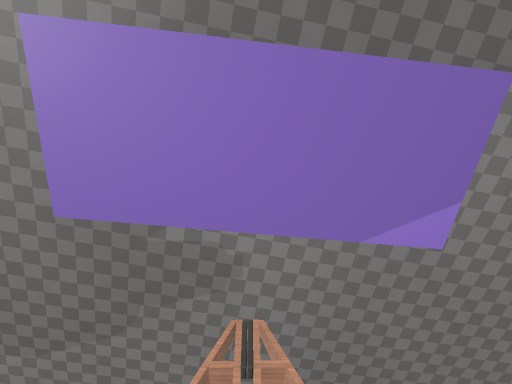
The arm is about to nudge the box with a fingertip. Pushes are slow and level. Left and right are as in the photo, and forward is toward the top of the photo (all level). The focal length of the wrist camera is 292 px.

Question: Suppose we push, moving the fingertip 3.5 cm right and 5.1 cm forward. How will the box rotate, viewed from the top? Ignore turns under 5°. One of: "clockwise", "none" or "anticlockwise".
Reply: anticlockwise

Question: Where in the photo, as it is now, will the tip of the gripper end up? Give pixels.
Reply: (383, 172)
